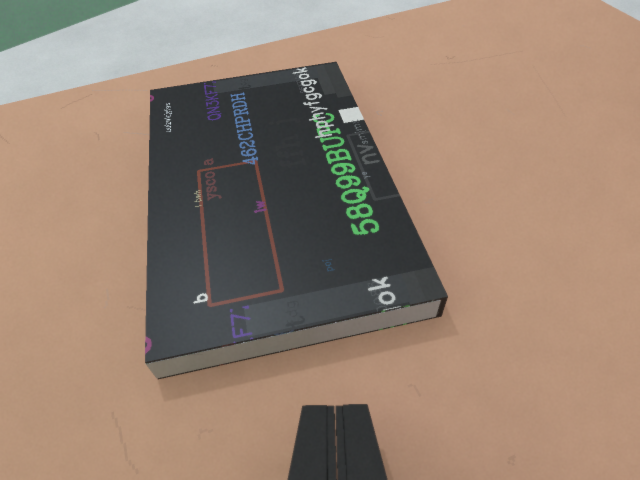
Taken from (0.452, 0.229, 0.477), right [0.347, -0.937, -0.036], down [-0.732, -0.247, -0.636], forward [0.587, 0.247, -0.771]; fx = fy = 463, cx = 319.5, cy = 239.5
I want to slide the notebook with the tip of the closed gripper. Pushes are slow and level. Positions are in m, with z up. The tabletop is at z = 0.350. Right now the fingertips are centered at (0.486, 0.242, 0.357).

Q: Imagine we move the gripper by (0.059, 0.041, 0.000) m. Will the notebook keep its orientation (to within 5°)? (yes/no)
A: yes
